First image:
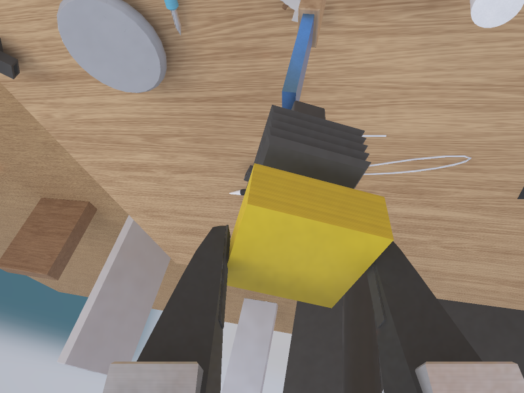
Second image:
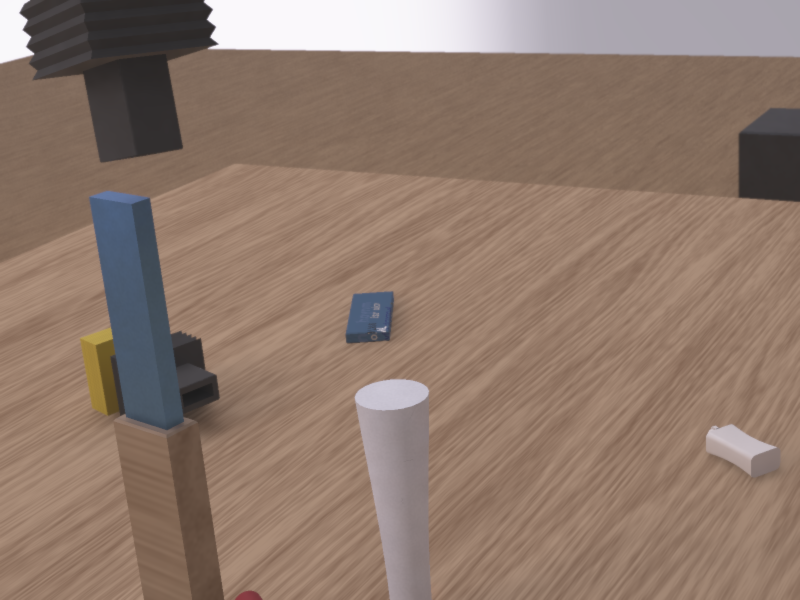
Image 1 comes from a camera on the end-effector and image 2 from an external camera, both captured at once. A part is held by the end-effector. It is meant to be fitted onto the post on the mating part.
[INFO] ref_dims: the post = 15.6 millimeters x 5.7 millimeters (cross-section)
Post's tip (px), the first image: (288,107)
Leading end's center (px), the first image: (300,127)
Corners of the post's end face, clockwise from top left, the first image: (281,91), (296,92), (294,121), (281,120)
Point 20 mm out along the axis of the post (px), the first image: (279,142)
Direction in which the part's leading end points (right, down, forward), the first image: [0.10, -0.71, 0.70]
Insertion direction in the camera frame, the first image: [0.21, -0.82, 0.53]
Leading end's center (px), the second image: (141,156)
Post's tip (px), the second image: (119,197)
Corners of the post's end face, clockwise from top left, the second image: (88,196), (107,190), (150,197), (131,204)
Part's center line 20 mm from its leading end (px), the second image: (125,72)
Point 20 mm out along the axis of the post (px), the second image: (105,114)
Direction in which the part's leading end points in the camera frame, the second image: [0.16, 0.98, 0.13]
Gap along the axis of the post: 8.7 mm
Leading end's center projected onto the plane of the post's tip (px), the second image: (146,191)
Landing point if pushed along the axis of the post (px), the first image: (303,112)
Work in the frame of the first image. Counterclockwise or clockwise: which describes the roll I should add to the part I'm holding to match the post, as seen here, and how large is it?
Counterclockwise, 15°.
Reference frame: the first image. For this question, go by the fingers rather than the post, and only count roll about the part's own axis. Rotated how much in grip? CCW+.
-16°
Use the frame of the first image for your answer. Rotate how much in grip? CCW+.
+16°
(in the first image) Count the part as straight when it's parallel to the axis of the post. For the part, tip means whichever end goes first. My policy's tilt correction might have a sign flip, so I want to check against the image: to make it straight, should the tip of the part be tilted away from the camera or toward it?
The tip should be tilted toward the camera.
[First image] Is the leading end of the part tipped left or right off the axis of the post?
Left
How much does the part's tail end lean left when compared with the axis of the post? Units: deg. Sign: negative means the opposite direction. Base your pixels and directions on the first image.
-5
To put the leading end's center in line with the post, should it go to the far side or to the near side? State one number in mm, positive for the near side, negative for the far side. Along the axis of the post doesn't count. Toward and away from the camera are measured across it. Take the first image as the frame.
+1.4
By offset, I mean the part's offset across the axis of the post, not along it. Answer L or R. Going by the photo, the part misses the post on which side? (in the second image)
R
